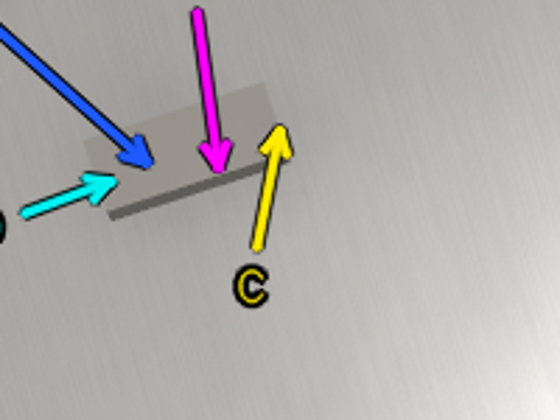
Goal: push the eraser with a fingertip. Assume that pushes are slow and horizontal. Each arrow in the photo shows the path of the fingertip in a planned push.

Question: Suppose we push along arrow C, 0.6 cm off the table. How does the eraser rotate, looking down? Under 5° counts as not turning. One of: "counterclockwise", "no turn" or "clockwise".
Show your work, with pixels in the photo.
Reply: The push goes from (257, 247) to (279, 130).
In the photo, it goes mostly up.
The center of mass is at (187, 152).
The push's line passes right of the center of mass.
Pushing up, right of the center of mass, turns it counterclockwise.
Answer: counterclockwise
